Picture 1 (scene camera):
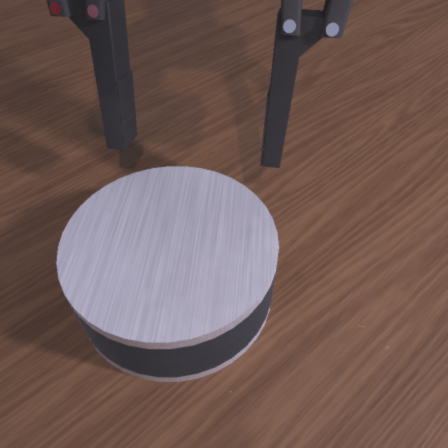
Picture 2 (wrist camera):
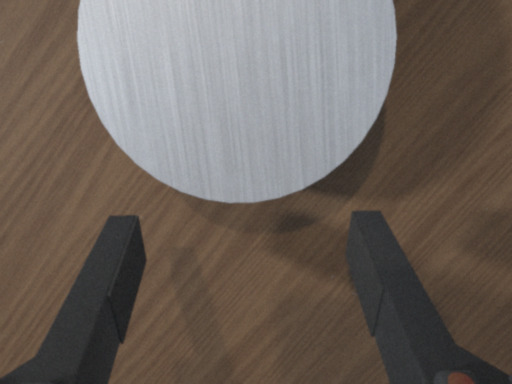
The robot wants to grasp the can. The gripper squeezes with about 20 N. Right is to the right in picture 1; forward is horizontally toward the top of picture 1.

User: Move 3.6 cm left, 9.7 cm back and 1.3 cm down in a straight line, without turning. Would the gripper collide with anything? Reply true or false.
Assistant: true
